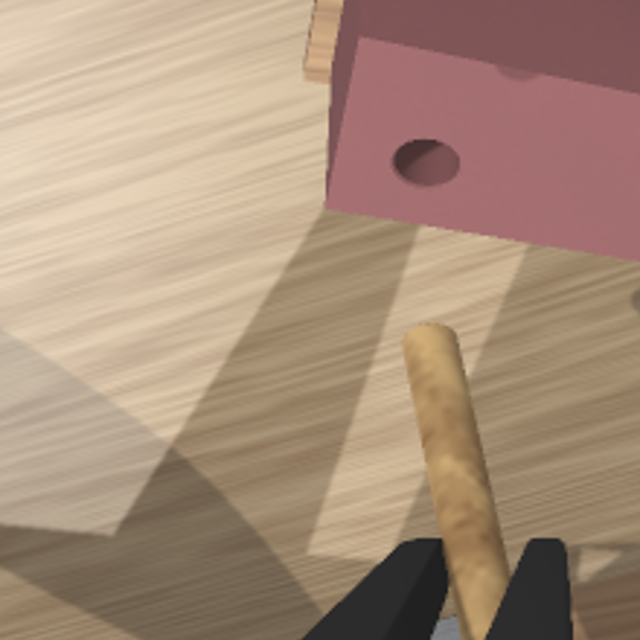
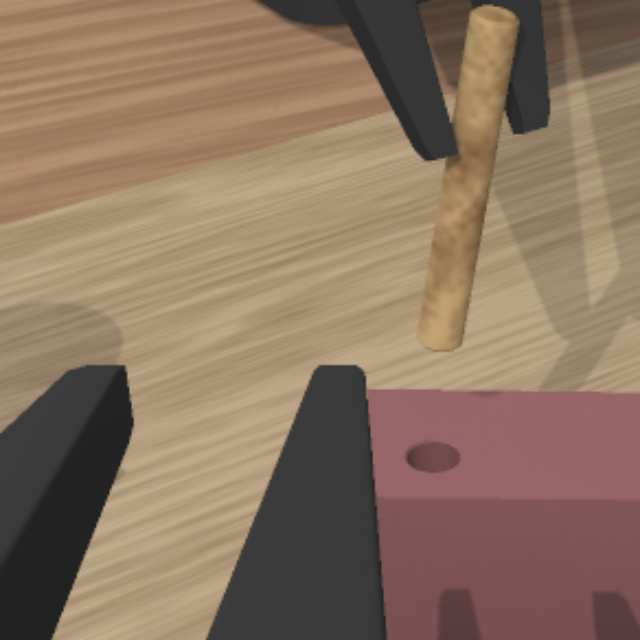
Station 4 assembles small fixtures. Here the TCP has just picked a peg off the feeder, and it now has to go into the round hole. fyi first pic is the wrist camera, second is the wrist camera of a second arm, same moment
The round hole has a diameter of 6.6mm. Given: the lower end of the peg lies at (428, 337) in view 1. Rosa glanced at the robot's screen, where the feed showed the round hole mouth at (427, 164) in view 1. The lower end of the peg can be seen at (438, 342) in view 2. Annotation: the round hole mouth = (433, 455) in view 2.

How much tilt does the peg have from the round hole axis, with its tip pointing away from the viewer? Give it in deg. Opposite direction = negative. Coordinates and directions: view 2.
-1
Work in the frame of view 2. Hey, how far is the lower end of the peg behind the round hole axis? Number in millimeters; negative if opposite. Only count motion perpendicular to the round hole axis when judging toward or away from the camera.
-4.5
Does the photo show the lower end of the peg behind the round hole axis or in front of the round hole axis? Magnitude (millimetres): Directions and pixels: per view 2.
in front, 4.5 mm
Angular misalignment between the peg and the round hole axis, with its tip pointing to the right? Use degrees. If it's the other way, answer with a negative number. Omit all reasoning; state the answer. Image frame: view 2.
-9
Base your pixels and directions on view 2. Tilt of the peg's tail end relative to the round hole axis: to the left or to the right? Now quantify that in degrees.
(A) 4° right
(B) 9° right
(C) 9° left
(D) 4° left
B
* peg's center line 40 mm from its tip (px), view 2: (492, 30)
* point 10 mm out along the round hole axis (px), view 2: (433, 388)
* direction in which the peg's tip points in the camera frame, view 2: [-0.21, 0.85, 0.48]
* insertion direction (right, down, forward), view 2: [-0.06, 0.85, 0.53]
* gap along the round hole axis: 19.4 mm
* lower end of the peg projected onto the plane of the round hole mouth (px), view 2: (440, 476)
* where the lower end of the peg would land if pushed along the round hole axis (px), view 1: (428, 196)
